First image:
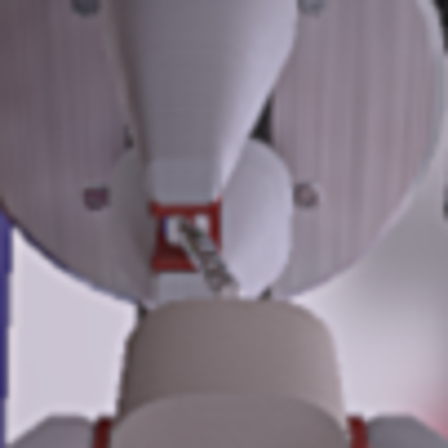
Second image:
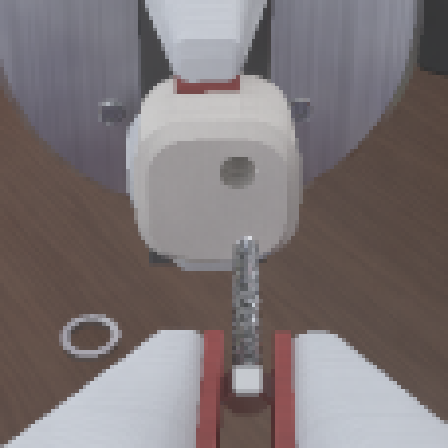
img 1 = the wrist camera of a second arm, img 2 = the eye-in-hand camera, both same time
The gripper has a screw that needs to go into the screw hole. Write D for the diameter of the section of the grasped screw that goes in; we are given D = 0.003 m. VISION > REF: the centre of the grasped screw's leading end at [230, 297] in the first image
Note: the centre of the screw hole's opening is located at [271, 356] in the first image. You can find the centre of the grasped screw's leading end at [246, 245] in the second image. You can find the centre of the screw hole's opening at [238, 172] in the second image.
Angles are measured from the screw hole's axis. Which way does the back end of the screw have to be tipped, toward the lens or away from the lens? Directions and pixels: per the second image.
Toward the lens
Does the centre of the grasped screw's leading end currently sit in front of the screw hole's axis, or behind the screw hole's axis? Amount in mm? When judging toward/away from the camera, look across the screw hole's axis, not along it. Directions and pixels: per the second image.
Behind, 4.0 mm
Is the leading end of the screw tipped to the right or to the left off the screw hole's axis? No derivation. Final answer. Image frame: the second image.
Right
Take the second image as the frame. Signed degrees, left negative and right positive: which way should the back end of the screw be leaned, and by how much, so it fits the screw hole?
+3.9°
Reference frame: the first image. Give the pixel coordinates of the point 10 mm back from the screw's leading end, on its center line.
[204, 254]
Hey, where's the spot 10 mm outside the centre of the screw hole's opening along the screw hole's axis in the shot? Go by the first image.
[268, 300]
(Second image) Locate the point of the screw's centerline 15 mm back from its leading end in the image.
[246, 359]
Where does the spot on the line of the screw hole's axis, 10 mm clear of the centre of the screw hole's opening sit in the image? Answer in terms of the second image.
[241, 216]
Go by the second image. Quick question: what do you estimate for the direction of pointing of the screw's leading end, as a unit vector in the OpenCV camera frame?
[-0.02, -0.76, 0.65]
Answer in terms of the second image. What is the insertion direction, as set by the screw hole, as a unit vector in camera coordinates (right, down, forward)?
[-0.07, -0.54, 0.84]
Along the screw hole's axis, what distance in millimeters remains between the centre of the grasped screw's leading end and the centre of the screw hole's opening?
9.8 mm
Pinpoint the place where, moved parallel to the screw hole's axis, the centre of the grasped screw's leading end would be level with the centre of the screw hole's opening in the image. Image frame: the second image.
[242, 200]
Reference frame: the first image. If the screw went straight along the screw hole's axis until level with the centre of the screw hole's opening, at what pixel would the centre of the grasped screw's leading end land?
[230, 351]
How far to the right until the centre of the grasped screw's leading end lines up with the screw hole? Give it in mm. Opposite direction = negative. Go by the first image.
3.9
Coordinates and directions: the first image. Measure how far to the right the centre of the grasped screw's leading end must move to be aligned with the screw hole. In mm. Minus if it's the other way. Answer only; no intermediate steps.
3.9
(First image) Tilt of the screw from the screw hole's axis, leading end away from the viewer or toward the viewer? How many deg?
Toward, 1.9°
